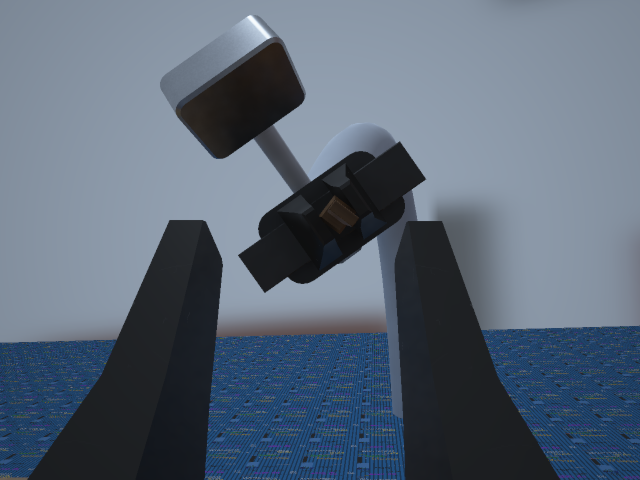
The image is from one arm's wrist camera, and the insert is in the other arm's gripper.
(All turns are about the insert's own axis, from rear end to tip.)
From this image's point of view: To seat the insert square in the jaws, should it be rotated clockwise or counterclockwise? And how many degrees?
Clockwise, 18°
